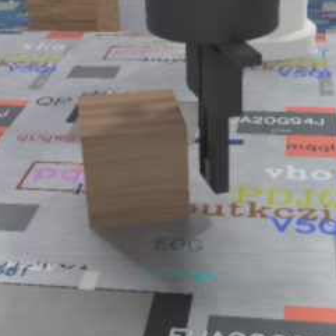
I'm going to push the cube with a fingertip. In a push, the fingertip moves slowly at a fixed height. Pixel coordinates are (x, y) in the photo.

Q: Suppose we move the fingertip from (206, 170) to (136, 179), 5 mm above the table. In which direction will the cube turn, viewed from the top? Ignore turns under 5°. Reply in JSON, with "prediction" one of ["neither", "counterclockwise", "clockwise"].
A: {"prediction": "counterclockwise"}
